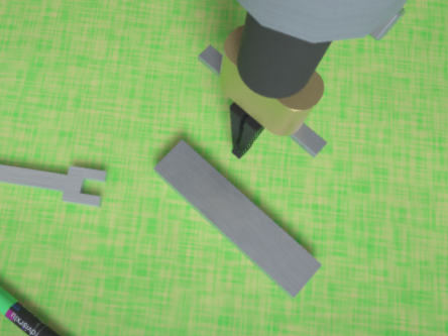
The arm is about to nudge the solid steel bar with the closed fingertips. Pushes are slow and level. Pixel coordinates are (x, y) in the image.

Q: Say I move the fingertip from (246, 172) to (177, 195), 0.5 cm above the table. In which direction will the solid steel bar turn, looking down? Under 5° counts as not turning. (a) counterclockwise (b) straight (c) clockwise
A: a
